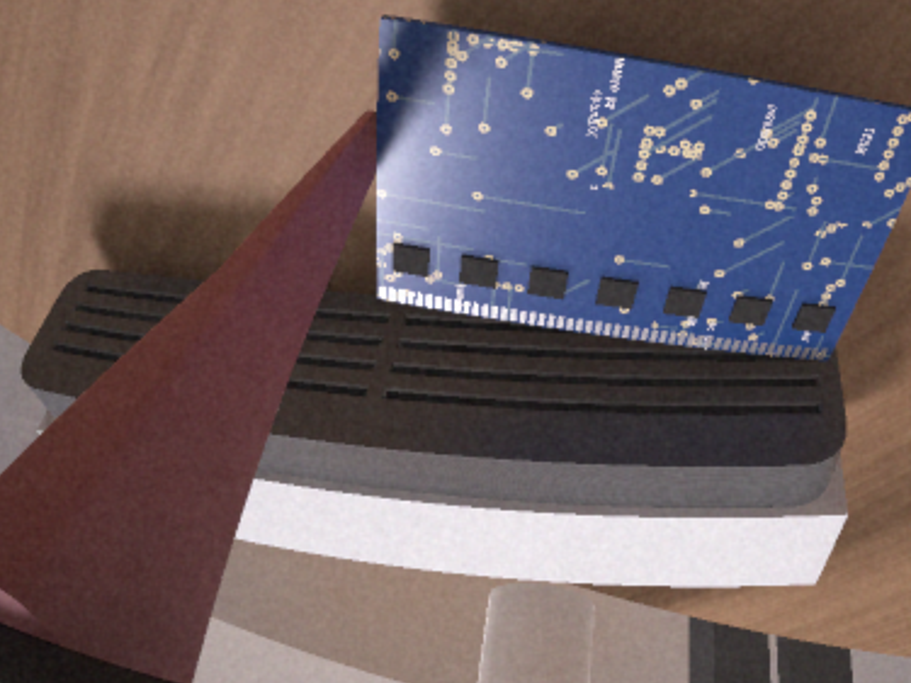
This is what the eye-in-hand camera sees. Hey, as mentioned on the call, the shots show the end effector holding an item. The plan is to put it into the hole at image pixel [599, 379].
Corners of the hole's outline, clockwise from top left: [401, 364], [806, 377], [807, 384], [399, 371]
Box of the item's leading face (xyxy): [389, 296, 816, 360]
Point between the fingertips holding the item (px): [653, 131]
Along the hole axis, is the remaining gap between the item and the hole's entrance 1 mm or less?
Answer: No
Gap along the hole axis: 17 mm
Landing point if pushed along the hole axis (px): [611, 379]
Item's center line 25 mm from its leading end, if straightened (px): [602, 254]
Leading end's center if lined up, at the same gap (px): [595, 333]
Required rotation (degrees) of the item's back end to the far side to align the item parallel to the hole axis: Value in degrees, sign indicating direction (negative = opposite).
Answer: -5
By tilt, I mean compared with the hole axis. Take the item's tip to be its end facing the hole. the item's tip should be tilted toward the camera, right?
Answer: no
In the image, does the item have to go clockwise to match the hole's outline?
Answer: Yes.
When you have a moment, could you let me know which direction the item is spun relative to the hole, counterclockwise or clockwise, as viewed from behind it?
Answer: Counterclockwise
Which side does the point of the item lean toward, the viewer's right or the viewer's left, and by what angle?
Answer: The viewer's left, 12°
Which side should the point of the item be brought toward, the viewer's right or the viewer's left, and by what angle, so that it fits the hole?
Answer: The viewer's right, 12°
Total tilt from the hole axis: 13°
